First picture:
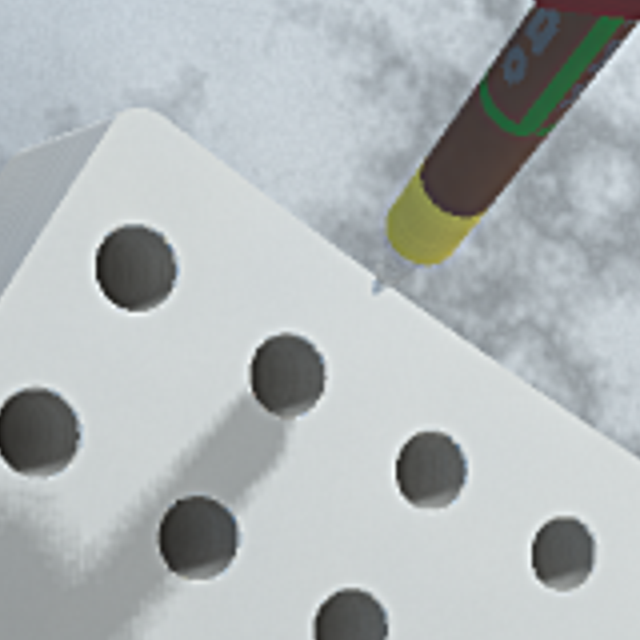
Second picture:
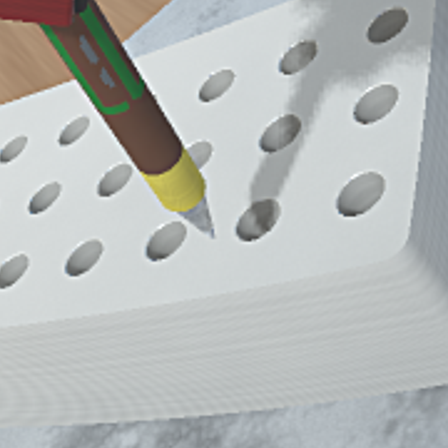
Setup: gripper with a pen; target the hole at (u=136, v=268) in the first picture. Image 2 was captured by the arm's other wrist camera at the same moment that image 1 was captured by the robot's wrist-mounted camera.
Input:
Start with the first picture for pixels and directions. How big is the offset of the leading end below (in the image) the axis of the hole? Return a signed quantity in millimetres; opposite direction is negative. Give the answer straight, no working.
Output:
+5.6

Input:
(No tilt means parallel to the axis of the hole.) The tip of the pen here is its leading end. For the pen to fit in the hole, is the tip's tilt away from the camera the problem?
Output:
Yes

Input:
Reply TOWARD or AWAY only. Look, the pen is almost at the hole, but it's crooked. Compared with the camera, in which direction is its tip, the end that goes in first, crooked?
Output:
AWAY

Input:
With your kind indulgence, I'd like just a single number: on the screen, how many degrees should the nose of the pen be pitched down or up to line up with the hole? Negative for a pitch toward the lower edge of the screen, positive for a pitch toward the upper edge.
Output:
+20°

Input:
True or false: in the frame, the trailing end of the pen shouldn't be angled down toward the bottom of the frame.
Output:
False

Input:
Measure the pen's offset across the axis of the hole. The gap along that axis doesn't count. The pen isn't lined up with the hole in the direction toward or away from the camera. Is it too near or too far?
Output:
Too far
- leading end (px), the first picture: [375, 291]
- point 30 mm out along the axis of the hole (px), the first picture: [247, 252]
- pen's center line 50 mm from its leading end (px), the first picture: [536, 78]
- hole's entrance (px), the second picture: [360, 193]
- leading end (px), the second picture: [213, 237]
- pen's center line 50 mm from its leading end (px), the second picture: [107, 75]
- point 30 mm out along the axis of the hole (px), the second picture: [271, 82]
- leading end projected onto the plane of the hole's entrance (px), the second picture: [242, 268]
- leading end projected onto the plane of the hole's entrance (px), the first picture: [335, 295]
